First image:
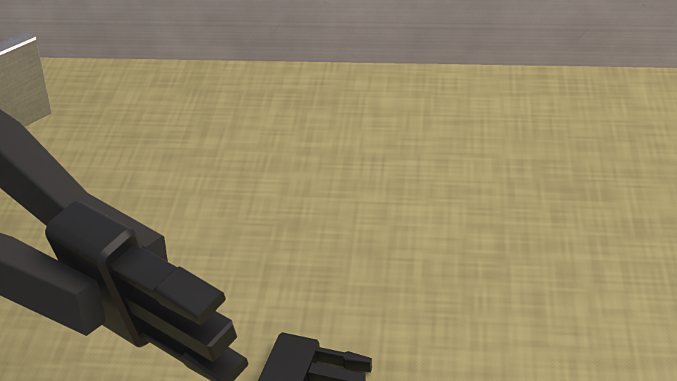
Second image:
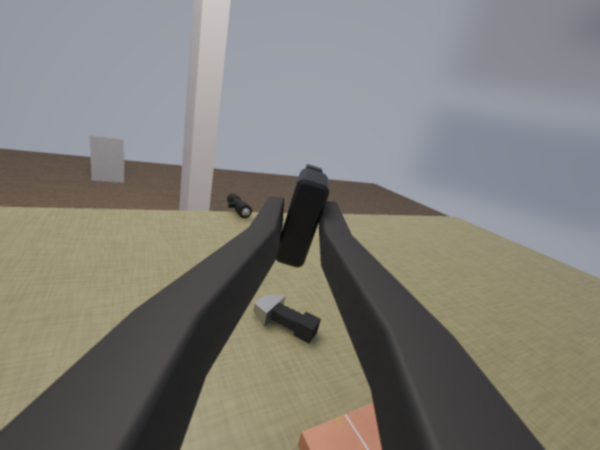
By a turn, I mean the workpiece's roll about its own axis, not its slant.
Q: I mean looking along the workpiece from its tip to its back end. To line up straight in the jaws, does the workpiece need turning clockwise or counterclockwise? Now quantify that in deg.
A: Clockwise, 13°
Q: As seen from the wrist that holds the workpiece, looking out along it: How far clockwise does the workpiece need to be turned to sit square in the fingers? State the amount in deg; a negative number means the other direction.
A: -13
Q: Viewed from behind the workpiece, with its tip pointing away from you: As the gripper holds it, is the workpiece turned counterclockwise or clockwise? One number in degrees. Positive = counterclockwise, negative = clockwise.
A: -13
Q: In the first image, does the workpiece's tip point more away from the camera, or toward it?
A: Toward
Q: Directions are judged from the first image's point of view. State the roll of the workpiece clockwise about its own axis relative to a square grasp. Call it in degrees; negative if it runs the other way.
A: -13
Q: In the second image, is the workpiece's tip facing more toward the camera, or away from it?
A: Away
